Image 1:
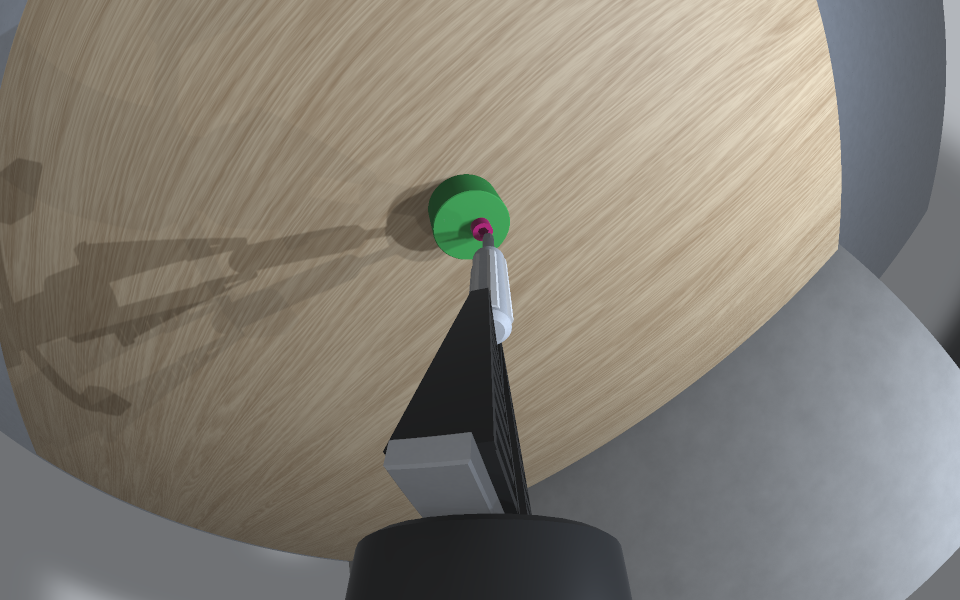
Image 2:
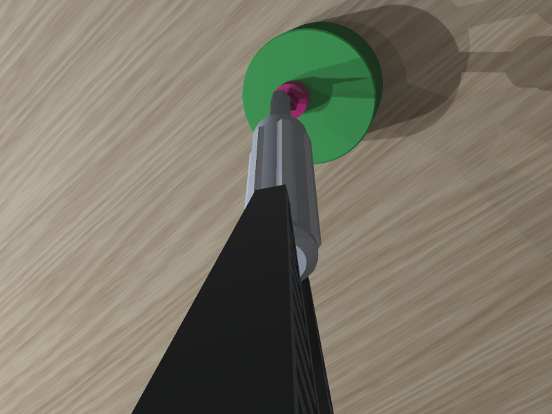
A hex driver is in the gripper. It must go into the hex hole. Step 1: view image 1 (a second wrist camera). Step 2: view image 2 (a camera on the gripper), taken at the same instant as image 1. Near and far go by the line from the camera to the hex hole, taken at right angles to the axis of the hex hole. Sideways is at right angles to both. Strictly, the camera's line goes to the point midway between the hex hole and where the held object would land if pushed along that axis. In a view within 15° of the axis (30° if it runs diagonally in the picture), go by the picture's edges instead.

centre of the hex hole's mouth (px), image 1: (482, 232)
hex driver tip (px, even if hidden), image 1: (488, 237)
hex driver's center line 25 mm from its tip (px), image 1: (488, 251)
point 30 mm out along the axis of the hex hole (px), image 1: (493, 255)
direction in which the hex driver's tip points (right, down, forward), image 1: [0.01, -0.51, 0.86]
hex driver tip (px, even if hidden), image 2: (280, 98)
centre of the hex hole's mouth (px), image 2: (289, 101)
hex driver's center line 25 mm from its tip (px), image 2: (280, 123)
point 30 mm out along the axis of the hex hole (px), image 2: (270, 118)
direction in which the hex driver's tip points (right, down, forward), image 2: [0.01, -0.51, 0.86]
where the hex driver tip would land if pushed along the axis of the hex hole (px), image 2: (282, 96)
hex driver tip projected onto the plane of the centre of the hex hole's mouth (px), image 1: (486, 234)
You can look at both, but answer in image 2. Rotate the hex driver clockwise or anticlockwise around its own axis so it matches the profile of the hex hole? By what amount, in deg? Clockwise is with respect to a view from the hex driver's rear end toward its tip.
clockwise, 2 deg
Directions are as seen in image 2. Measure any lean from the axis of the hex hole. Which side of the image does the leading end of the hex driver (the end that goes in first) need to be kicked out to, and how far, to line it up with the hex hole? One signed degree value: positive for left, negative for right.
-13°
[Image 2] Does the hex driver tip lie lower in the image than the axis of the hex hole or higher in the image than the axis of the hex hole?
higher
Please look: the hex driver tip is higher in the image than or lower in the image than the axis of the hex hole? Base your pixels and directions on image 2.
higher
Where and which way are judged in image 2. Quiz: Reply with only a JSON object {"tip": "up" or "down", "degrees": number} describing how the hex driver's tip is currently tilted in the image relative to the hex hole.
{"tip": "up", "degrees": 10}
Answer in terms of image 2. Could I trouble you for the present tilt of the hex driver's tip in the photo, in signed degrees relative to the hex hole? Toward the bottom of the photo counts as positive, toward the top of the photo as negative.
-10°
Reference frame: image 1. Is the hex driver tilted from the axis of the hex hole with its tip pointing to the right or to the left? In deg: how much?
right, 8 deg
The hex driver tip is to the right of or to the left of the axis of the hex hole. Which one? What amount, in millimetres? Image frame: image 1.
right, 2 mm
